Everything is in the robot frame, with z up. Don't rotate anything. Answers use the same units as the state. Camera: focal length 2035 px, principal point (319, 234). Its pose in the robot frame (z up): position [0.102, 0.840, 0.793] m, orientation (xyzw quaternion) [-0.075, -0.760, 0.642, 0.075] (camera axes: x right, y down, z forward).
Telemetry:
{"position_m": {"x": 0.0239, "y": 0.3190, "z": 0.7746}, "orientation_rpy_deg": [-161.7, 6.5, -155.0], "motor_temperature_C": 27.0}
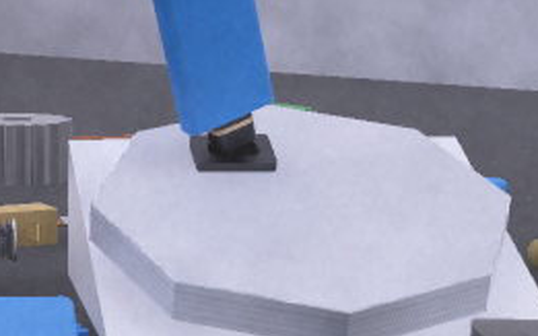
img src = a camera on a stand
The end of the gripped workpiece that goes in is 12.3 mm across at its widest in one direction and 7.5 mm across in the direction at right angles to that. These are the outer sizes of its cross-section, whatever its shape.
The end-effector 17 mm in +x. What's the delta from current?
{"x": 0.0170, "y": 0.0000, "z": 0.0000}
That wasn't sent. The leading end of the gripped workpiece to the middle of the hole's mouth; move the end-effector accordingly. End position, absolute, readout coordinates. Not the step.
{"x": 0.0239, "y": 0.3183, "z": 0.7731}
